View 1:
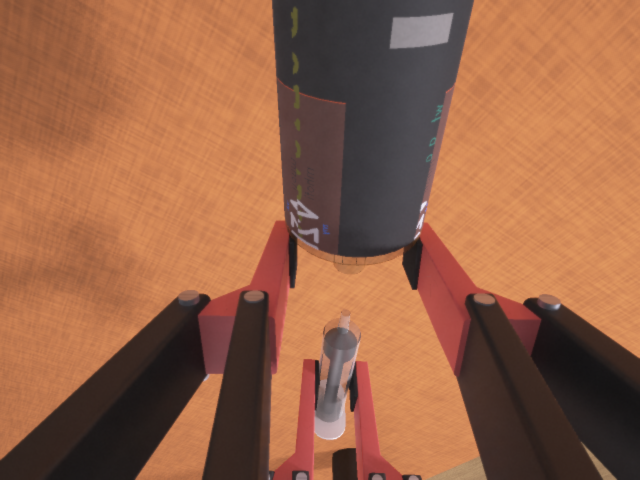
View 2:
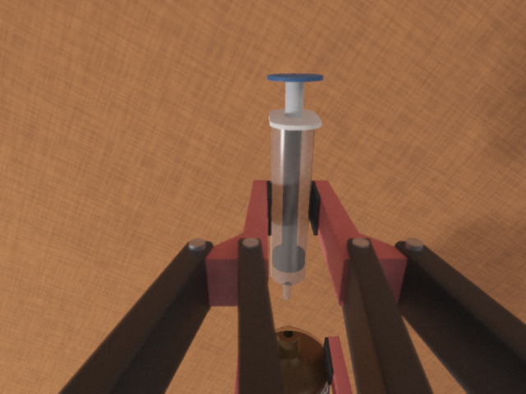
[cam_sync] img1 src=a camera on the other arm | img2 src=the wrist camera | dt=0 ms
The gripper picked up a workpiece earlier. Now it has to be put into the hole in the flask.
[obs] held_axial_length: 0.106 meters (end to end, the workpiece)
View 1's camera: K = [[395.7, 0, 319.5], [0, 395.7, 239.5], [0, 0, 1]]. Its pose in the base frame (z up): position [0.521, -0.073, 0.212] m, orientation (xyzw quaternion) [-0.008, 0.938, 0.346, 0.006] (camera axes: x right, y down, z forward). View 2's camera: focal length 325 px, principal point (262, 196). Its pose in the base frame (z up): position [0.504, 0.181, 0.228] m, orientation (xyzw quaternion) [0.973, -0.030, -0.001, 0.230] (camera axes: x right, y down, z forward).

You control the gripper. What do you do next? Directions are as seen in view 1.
Tilt the workpiece's tail end 3° right, pivoting on its leading end. Move the workpiece 1.4 mm away from the camera. Then slide it straight in.
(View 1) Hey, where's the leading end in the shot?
(345, 312)
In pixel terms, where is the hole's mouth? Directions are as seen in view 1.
(349, 264)
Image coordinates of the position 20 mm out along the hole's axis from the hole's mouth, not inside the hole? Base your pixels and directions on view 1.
(346, 298)
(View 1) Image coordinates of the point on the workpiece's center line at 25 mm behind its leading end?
(339, 345)
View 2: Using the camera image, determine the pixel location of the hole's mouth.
(288, 333)
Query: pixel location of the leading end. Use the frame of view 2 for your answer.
(287, 297)
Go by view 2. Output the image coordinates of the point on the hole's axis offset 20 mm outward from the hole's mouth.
(287, 306)
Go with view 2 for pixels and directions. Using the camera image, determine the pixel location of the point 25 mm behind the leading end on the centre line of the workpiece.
(288, 256)
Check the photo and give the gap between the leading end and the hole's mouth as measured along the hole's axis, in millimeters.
27.6
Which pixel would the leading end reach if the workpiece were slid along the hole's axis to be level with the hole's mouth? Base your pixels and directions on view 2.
(288, 335)
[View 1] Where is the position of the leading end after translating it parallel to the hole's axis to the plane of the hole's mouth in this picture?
(349, 266)
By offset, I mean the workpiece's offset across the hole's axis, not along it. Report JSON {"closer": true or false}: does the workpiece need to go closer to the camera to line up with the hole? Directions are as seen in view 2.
{"closer": false}
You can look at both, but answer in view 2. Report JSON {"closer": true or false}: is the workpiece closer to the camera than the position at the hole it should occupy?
{"closer": true}
